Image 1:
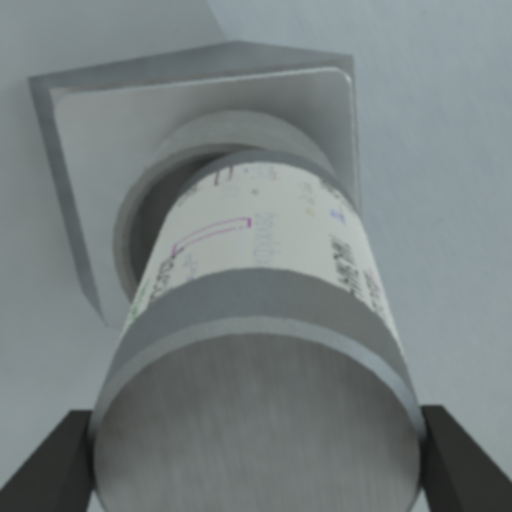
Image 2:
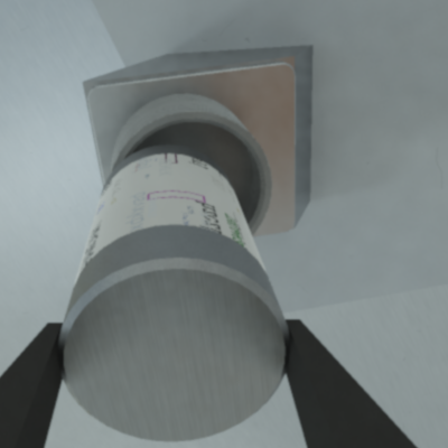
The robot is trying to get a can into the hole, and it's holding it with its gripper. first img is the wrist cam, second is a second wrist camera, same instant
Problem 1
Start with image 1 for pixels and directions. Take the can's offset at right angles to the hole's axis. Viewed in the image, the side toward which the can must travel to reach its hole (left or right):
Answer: Left

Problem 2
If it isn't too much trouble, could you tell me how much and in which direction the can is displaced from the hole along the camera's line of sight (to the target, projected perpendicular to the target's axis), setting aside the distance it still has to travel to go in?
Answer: 8.3 mm toward the camera

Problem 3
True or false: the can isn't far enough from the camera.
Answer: True

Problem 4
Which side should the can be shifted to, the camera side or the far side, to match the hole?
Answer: The far side, 8.3 mm.

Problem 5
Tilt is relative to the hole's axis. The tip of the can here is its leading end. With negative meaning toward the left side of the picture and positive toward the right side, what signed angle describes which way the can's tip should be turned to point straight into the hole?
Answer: +2.5°
